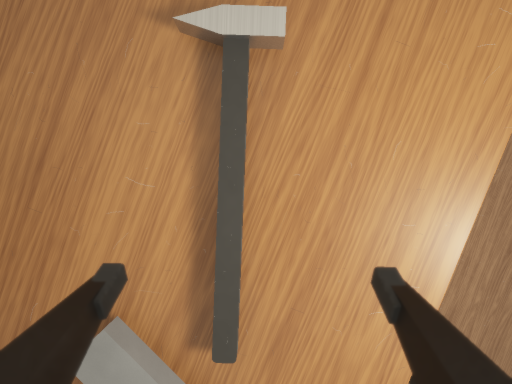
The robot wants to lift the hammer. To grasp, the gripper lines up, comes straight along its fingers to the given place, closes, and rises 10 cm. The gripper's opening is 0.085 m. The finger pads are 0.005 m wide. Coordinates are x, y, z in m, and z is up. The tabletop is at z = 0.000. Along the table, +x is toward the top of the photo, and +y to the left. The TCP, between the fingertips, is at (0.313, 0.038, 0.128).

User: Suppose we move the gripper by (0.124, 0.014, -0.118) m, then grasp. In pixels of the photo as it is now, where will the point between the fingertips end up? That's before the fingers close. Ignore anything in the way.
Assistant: (235, 55)

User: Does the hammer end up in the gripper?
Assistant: Yes.

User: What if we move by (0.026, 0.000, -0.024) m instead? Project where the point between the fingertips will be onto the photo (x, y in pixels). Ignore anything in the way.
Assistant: (250, 194)

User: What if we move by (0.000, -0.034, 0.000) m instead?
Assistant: (346, 273)

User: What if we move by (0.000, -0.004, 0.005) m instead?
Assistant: (259, 278)
